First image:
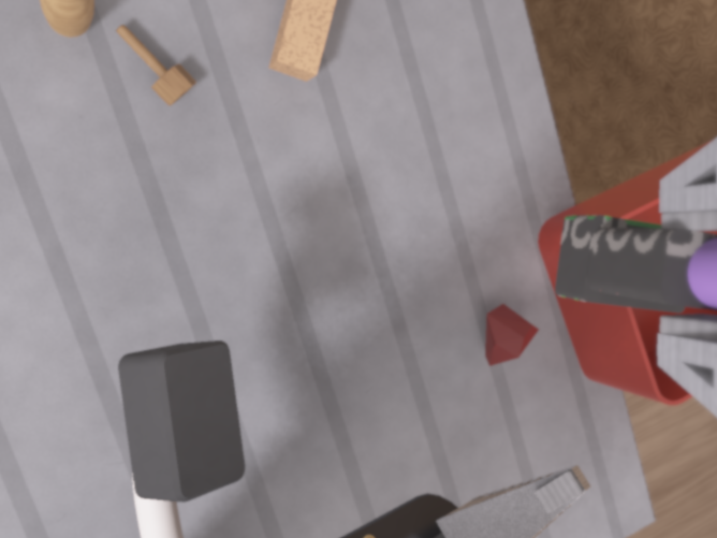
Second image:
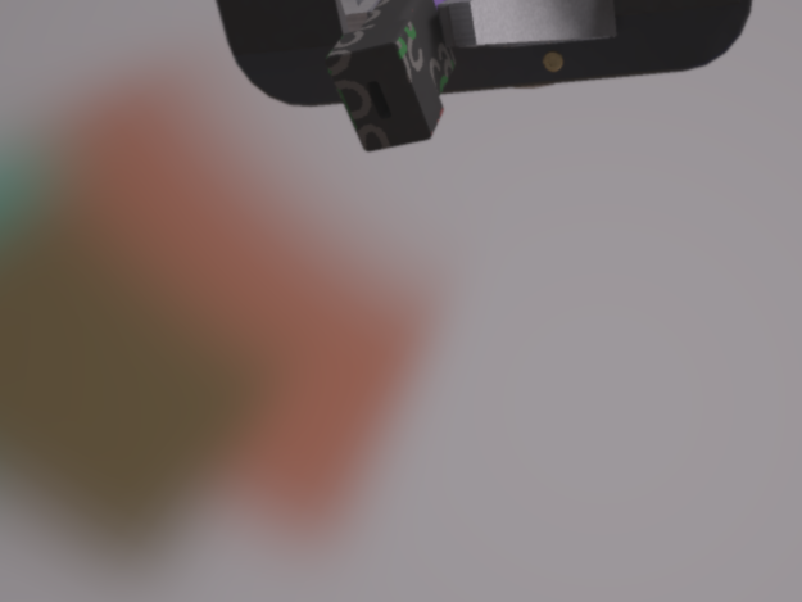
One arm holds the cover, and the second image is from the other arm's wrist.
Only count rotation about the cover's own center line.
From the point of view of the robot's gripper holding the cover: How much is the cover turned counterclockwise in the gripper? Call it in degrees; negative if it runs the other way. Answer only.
-7
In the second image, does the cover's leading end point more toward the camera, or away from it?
toward
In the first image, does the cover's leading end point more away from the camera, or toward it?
away
